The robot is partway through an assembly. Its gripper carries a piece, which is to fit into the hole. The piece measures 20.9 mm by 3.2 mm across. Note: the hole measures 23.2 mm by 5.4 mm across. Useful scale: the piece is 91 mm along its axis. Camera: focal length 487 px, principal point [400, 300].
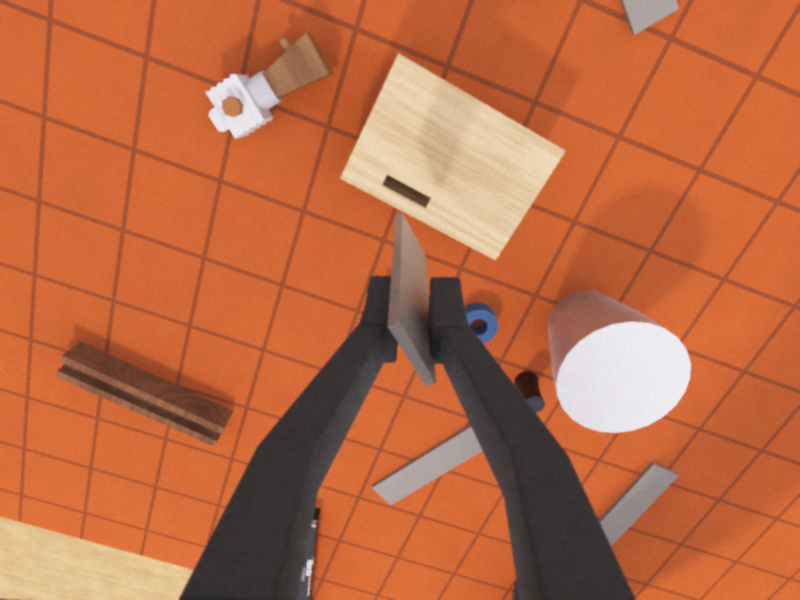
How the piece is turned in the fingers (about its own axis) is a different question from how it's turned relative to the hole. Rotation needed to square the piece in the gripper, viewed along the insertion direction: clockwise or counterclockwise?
Clockwise
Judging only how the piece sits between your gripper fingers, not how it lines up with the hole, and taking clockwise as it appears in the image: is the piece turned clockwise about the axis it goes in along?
No
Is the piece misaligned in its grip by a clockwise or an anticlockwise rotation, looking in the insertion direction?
Anticlockwise
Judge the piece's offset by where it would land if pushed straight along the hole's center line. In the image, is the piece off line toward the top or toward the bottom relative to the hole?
Toward the bottom
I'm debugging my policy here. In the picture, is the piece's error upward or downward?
Downward
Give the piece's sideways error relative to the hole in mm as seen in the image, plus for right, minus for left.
+2.5 mm
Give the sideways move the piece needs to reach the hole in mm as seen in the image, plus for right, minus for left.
-2.5 mm
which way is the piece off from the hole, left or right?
right
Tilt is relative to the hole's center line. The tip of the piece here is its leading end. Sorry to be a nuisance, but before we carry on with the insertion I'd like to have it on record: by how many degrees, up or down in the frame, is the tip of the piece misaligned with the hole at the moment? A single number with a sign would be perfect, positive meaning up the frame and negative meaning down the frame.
+3°
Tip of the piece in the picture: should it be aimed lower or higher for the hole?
lower
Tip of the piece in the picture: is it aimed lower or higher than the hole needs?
higher
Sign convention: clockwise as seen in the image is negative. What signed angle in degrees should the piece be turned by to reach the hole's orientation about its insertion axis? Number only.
34
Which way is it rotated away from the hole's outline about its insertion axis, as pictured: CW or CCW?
CW
